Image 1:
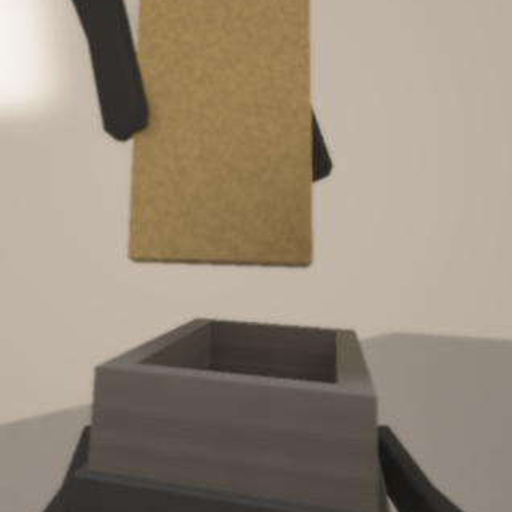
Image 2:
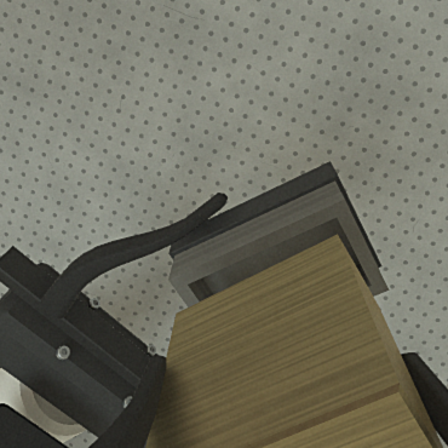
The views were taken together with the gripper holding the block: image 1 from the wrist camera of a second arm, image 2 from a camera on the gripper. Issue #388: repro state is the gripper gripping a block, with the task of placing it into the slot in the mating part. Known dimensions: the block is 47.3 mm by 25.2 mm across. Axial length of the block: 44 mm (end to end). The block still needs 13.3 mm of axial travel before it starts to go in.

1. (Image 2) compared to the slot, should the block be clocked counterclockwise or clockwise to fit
clockwise
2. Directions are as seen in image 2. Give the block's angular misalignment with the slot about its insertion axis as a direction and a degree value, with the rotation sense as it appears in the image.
anticlockwise 2 deg
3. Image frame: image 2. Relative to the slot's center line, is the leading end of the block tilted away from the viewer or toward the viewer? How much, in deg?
1 degree away
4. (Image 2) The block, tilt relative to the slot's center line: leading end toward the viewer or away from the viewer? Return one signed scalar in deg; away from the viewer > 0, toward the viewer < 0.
1
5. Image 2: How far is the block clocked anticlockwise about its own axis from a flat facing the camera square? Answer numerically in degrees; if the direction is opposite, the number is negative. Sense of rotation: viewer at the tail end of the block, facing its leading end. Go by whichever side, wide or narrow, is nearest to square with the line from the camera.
24
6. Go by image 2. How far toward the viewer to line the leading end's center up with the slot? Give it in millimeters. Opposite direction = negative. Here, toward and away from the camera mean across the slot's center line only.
-3.2
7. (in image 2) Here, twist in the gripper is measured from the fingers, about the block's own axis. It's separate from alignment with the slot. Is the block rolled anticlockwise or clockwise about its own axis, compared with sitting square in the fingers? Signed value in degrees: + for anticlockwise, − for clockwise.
30
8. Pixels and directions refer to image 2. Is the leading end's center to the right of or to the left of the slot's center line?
left
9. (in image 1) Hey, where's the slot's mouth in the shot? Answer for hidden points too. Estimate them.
[256, 343]
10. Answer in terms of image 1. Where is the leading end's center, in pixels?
[238, 263]
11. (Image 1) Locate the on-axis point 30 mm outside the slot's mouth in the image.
[260, 169]
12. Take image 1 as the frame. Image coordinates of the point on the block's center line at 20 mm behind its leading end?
[239, 151]
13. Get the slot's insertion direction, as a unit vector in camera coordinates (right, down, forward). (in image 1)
[-0.04, 0.99, -0.16]
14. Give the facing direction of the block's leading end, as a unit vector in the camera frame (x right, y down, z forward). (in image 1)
[-0.03, 0.98, -0.17]
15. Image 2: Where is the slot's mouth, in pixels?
[279, 285]
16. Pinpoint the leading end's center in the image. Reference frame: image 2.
[277, 308]
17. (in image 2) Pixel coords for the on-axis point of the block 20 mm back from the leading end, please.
[284, 370]
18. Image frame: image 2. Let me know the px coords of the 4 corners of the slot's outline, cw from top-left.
[187, 284], [336, 217], [371, 285], [229, 344]
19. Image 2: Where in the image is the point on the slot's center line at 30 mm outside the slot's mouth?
[290, 369]
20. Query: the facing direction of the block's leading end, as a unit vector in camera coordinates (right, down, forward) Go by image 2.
[0.00, -0.34, 0.94]
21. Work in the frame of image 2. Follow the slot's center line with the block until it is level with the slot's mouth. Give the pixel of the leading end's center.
[273, 276]
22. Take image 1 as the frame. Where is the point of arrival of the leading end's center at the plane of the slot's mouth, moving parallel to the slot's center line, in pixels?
[236, 342]
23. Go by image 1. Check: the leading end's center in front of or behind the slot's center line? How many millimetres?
0.3 mm behind
